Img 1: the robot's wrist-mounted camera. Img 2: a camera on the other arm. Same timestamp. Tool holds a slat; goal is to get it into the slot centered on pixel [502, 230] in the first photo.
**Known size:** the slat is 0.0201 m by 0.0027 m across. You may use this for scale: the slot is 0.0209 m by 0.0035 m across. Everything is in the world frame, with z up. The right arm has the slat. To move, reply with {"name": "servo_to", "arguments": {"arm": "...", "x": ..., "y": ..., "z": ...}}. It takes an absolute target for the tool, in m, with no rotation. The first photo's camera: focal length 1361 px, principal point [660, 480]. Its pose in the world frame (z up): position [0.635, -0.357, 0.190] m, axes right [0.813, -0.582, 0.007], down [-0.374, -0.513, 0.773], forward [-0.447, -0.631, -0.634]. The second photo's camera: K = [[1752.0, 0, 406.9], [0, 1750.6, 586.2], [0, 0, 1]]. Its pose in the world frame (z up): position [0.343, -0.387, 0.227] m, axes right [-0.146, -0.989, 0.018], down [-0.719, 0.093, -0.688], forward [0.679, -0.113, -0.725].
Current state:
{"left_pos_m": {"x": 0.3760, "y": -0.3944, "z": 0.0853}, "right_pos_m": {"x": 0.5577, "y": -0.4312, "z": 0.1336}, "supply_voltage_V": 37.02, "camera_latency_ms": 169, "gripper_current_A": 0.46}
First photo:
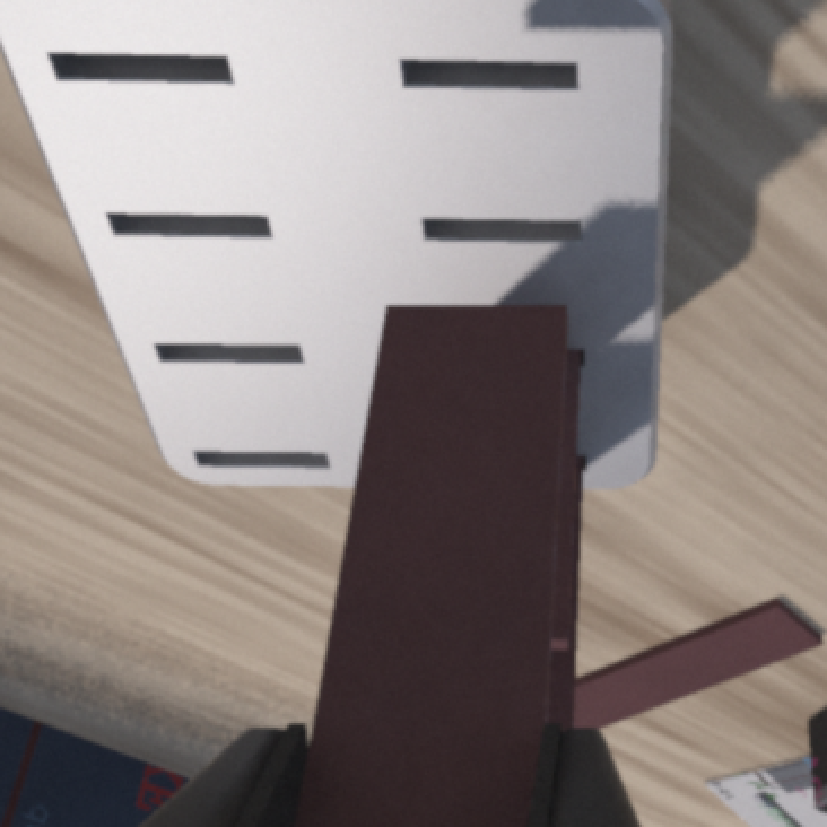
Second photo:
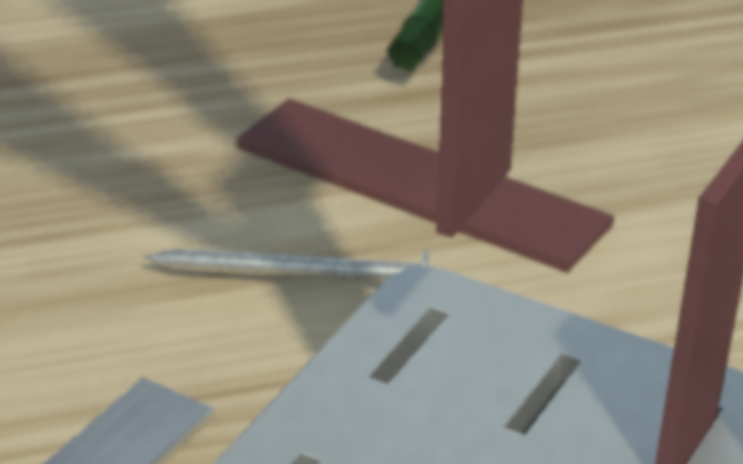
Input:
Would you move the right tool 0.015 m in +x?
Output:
{"name": "servo_to", "arguments": {"arm": "right", "x": 0.5727, "y": -0.4312, "z": 0.1336}}
